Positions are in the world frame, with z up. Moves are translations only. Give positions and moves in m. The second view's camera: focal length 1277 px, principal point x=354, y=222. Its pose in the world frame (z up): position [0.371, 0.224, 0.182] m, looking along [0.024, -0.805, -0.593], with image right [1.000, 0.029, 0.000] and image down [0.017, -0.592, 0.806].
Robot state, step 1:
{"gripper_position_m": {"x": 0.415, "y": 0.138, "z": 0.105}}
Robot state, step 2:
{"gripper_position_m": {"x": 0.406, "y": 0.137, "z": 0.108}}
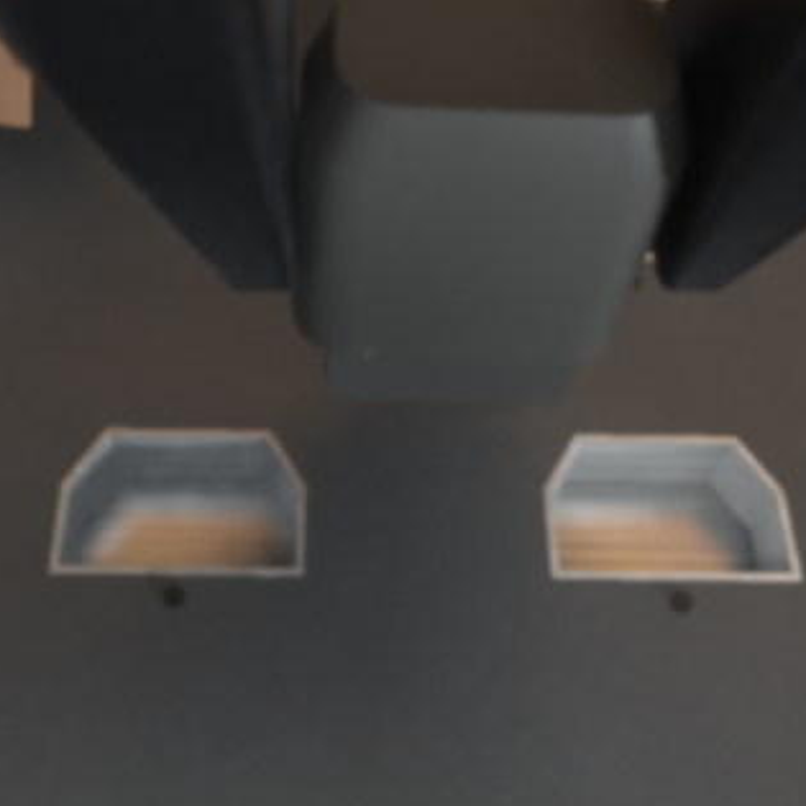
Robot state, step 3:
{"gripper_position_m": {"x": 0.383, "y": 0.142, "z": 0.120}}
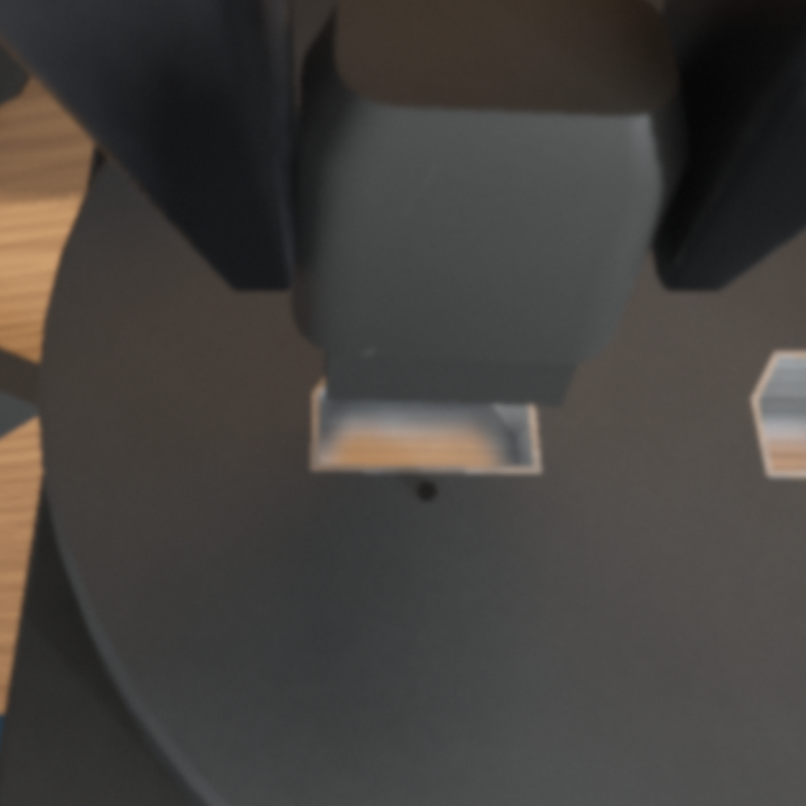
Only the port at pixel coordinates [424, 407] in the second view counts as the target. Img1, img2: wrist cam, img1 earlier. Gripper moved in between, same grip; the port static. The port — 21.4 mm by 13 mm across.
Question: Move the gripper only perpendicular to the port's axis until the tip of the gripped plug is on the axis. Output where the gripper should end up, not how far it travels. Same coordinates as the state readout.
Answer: {"x": 0.383, "y": 0.142, "z": 0.119}
